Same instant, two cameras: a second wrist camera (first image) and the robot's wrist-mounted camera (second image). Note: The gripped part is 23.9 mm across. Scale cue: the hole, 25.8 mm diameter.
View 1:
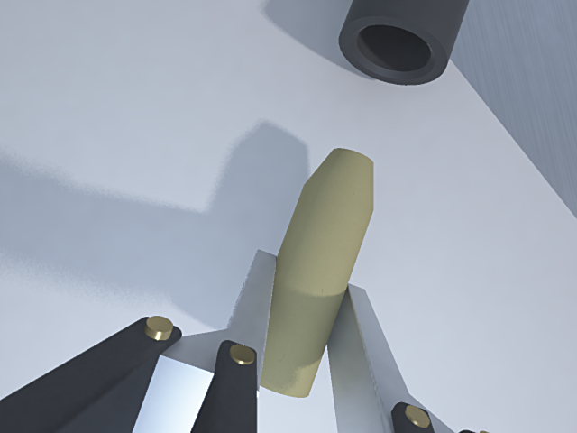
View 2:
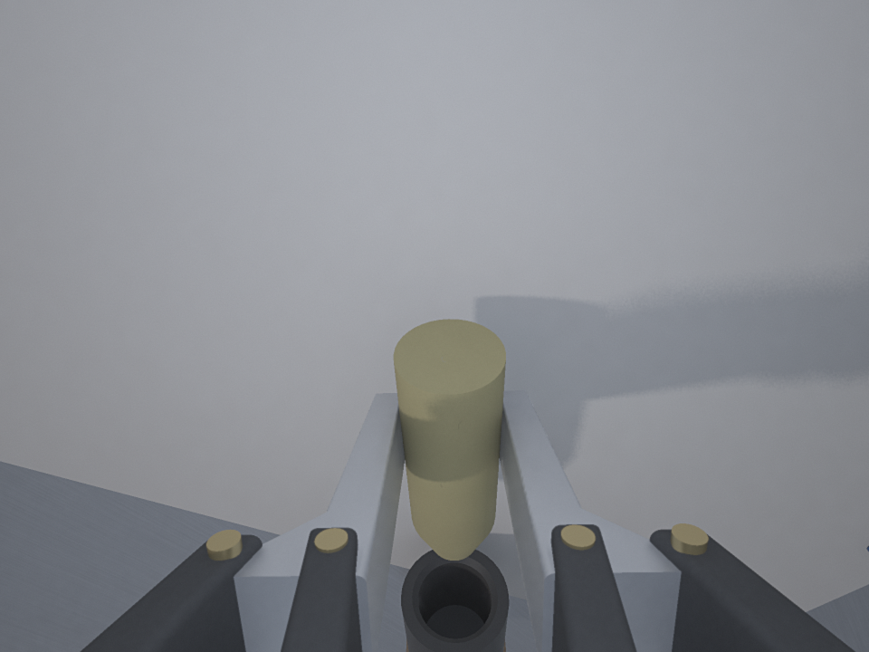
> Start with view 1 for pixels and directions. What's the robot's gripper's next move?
It's lined up and straight, so guide it straight in.
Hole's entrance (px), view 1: [390, 54]
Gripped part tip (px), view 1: [352, 157]
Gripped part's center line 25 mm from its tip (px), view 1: [327, 228]
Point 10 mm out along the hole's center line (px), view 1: [381, 80]
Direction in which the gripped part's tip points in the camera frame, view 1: [0.35, -0.93, 0.12]
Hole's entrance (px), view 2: [454, 596]
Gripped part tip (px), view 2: [453, 537]
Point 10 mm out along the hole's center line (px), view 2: [454, 582]
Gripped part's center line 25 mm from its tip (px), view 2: [452, 489]
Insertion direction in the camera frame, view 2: [0.03, 0.78, 0.63]
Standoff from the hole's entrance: 38.6 mm
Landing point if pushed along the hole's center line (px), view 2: [455, 596]
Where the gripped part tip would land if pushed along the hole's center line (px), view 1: [390, 54]
